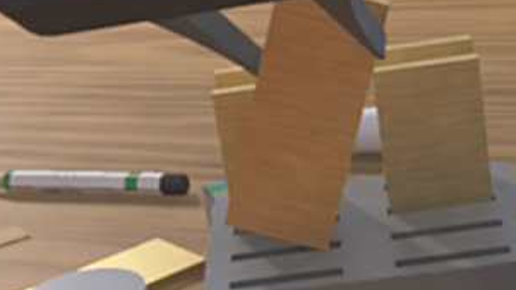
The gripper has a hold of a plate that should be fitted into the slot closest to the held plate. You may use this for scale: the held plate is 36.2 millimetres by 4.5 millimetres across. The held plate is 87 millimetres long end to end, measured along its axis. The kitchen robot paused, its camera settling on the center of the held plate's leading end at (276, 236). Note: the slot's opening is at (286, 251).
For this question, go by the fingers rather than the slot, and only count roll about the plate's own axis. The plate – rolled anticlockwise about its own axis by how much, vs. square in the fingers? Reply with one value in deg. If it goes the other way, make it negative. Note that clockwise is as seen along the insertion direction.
13
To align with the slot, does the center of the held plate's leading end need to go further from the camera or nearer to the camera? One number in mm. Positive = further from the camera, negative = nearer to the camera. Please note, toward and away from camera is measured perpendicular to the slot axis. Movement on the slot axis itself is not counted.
1
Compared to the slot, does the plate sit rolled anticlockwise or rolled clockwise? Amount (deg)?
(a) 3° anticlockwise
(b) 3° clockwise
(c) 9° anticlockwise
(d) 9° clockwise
d
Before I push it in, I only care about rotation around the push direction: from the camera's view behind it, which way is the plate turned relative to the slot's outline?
Clockwise
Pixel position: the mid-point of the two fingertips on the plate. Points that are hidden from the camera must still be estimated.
(322, 56)
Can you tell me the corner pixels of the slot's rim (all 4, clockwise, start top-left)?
(231, 254), (341, 240), (341, 247), (230, 261)
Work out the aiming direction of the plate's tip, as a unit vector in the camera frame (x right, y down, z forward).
[-0.22, 0.90, 0.39]
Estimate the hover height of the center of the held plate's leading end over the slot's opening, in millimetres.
7 mm
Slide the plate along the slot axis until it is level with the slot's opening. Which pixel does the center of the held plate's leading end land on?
(279, 253)
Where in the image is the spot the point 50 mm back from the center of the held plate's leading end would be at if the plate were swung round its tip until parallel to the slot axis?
(254, 96)
